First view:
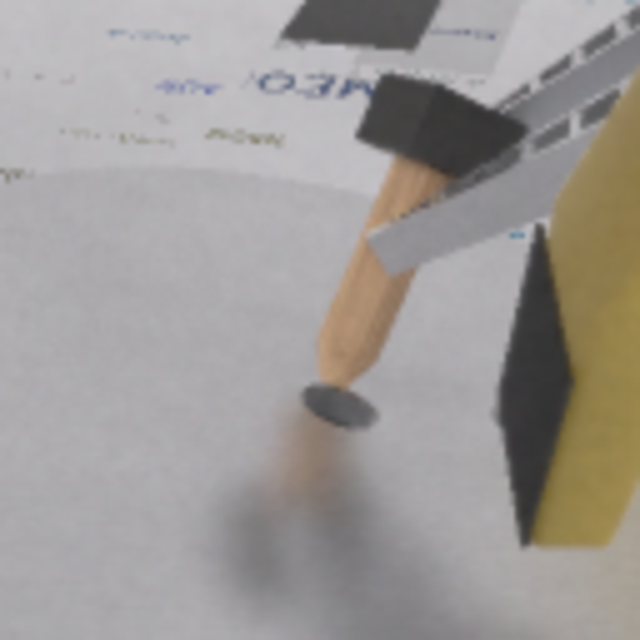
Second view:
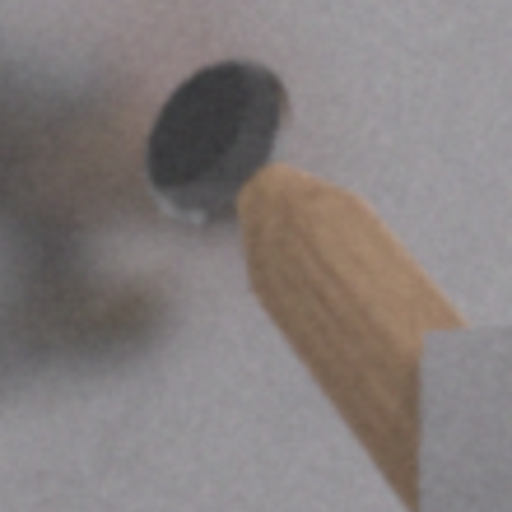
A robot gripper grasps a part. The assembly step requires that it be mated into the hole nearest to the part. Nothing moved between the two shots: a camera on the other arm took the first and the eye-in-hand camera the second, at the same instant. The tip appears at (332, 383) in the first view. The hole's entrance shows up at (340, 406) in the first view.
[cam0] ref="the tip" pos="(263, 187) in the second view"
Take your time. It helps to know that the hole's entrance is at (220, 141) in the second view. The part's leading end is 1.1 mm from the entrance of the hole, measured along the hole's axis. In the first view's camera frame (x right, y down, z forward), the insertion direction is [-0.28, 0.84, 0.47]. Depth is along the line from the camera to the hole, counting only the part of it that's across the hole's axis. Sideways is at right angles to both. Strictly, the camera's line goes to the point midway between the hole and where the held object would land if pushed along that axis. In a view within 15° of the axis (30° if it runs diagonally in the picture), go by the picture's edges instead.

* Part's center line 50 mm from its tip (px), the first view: (452, 106)
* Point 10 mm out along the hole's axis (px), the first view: (359, 355)
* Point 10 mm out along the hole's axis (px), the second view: (297, 193)
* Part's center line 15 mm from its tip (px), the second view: (375, 331)
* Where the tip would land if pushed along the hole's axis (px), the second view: (256, 182)
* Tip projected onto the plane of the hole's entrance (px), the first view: (330, 388)
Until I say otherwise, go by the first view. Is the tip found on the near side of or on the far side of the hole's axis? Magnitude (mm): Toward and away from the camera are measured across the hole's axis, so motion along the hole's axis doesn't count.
Far side, 5.0 mm
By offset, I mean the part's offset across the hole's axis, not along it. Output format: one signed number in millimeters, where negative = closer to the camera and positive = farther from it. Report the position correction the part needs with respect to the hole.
-5.0
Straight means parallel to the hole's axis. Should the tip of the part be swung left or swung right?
It should be swung right.
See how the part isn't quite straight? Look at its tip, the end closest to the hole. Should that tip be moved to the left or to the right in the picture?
Right
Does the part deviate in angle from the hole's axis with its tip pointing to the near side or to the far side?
Near side
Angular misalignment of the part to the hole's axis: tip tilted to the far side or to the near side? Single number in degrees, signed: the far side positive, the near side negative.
-21
